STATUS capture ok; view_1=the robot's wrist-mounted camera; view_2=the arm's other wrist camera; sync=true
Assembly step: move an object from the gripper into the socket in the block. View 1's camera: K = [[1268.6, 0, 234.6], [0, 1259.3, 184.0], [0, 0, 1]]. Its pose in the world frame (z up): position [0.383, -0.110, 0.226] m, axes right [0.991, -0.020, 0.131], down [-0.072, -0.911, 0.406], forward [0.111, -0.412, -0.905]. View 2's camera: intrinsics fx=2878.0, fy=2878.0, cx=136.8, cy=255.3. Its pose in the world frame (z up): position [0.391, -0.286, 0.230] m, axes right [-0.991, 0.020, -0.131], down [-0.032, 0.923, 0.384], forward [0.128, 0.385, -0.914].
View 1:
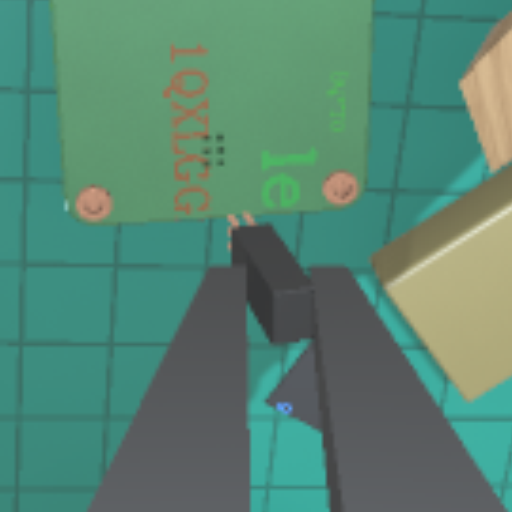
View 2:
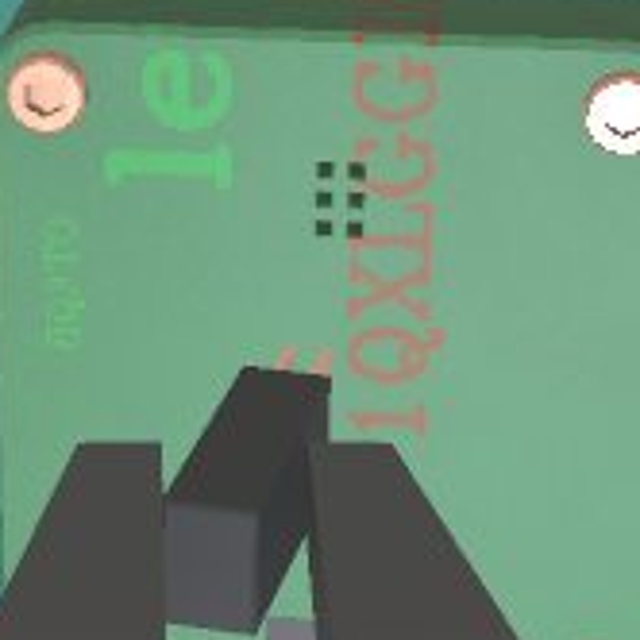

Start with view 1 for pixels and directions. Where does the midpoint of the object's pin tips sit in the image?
(237, 229)
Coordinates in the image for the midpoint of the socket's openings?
(213, 151)
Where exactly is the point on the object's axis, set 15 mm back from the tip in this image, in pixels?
(265, 273)
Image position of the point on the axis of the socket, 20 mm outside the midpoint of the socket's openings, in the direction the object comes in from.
(227, 196)
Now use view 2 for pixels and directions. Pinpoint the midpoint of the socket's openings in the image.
(340, 200)
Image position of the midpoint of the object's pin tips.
(308, 386)
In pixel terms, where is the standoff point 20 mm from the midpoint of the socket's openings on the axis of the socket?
(322, 298)
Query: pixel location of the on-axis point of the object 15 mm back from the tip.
(258, 477)
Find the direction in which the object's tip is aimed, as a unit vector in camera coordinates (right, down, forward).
[0.27, -0.36, 0.89]
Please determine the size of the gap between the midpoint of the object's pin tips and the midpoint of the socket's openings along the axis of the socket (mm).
34.1 mm
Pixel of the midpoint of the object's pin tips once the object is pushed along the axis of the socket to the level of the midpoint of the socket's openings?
(341, 206)
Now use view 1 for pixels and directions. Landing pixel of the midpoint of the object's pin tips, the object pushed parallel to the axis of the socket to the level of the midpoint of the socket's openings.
(213, 148)
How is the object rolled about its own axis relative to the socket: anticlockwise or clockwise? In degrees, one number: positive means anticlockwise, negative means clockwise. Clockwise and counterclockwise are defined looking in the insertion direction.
-1
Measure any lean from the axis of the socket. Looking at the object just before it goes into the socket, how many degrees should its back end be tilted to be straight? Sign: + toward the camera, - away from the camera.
+3°
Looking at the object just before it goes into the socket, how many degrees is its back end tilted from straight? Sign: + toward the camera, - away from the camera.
-3°
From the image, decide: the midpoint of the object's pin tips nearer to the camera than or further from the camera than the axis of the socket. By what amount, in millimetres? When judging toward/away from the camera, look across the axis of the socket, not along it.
nearer, 0.6 mm
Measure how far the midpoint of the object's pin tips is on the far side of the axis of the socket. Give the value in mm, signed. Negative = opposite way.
-0.6
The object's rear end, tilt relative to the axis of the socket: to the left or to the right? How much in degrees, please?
right, 8 deg
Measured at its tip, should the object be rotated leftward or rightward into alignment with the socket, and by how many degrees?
Rightward, 8°
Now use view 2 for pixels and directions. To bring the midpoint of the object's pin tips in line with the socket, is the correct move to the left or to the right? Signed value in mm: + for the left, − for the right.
0.2
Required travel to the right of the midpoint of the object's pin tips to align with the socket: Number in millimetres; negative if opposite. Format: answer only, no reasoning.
-0.2
